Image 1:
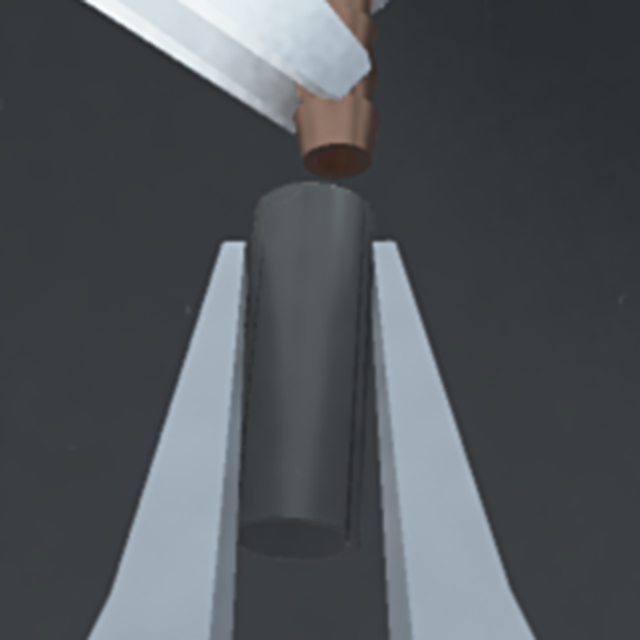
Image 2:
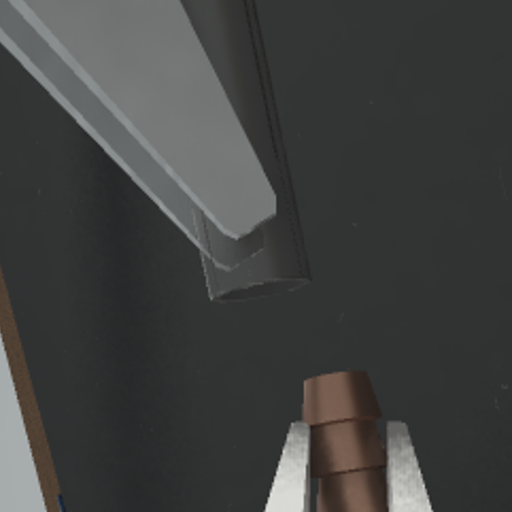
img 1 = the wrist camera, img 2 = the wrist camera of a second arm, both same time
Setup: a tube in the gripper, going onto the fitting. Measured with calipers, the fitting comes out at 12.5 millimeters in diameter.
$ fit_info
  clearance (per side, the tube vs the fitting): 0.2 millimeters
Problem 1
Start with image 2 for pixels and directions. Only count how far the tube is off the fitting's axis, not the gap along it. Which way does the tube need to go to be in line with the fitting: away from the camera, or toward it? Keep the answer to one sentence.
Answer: It needs to go away from the camera.
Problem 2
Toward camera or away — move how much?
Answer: 4.7 mm away from the camera.
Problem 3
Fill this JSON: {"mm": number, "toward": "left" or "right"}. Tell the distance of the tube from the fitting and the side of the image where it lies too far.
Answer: {"mm": 9.1, "toward": "left"}
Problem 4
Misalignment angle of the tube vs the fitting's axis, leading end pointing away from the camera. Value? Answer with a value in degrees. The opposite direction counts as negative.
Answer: 5
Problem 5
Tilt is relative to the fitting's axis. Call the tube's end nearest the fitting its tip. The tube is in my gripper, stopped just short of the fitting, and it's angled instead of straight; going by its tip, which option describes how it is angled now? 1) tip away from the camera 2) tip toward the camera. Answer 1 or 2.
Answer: 1
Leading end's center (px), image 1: (315,214)
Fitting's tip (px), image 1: (337,161)
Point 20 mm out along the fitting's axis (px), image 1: (339,290)
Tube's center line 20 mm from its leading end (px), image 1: (304,354)
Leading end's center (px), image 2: (261,290)
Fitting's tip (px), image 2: (335,377)
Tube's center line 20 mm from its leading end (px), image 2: (234,159)
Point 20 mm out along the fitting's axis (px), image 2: (316,250)
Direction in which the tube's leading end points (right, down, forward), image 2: [0.20, 0.98, 0.00]
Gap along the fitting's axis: 13.9 mm
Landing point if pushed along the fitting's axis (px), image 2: (275,382)
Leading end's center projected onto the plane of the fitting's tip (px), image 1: (314,123)
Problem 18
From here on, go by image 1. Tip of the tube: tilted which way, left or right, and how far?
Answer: 4° to the right
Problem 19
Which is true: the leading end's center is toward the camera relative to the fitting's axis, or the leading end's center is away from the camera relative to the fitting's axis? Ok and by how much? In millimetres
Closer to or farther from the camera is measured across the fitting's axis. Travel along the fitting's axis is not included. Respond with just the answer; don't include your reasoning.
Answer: Toward, 9.8 mm
